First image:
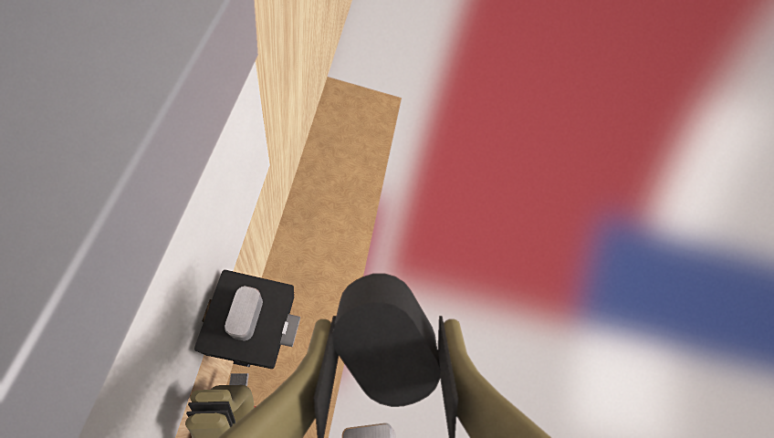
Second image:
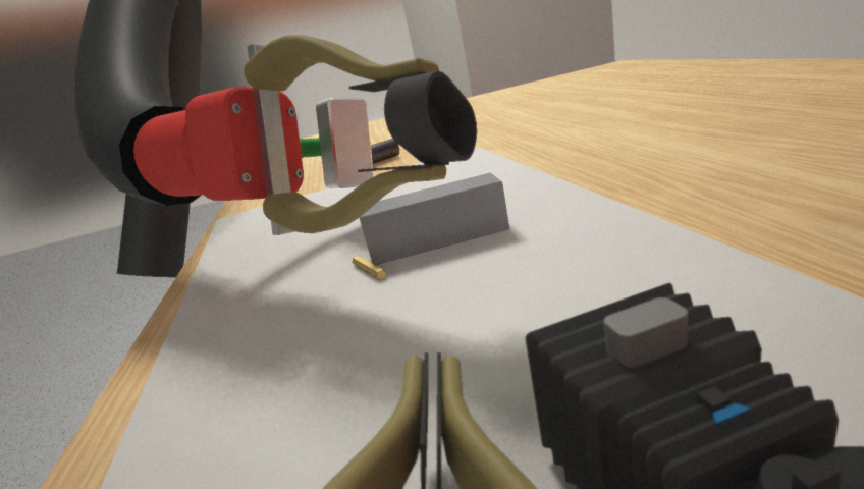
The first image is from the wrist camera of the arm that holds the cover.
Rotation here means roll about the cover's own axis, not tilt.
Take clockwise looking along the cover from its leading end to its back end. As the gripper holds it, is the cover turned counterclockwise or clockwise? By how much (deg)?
Clockwise, 28°
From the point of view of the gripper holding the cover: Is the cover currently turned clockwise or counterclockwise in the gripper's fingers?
Counterclockwise
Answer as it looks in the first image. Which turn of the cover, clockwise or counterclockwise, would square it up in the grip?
Clockwise
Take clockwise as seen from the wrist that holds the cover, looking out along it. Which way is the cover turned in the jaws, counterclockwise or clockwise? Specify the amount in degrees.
Counterclockwise, 28°
